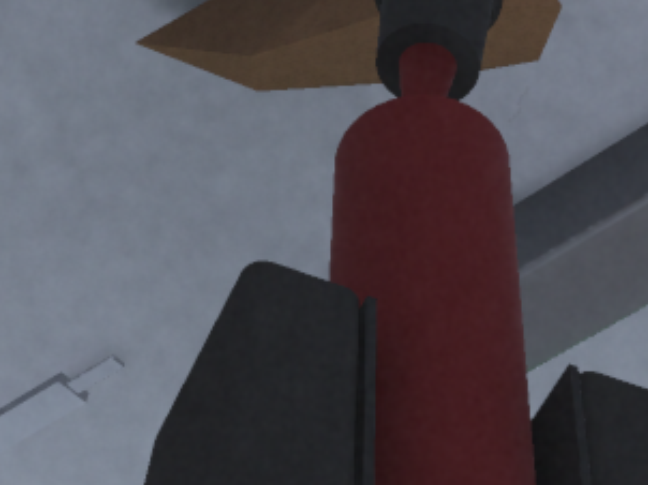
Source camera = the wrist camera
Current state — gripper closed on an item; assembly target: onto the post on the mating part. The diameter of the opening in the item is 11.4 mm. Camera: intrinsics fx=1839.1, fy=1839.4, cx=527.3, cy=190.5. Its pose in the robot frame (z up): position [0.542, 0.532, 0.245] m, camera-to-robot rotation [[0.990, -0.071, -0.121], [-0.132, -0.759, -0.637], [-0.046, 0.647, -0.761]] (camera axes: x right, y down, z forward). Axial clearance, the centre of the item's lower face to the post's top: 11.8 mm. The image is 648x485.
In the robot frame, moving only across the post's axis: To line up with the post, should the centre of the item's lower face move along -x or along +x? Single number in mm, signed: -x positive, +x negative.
2

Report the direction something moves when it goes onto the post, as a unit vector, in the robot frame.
[0.00, 0.00, -1.00]

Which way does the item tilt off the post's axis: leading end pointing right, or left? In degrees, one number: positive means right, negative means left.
-5

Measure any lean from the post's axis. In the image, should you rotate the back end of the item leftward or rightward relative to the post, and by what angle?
Leftward, 5°

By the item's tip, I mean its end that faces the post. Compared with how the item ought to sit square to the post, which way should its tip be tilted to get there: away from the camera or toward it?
Toward it

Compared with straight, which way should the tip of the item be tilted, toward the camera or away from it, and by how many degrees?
Toward the camera, 4°

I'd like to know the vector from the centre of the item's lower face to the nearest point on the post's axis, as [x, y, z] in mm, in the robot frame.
[-1.9, -3.7, 0.0]

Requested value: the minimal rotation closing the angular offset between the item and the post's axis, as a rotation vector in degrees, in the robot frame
[3, -6, 0]

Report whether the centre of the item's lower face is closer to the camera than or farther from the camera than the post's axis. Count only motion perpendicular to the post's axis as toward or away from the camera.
closer

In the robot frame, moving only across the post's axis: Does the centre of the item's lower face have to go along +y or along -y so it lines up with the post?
-y
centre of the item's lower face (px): (422, 165)
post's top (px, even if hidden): (420, 114)
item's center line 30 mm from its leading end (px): (426, 412)
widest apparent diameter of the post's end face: 36 px
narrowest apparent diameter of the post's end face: 28 px
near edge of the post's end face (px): (422, 100)
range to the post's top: 16.7 cm
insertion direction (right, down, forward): [0.05, -0.65, 0.76]
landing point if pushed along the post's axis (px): (434, 81)
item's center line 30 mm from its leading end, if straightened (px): (384, 431)
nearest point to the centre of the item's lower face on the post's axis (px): (408, 199)
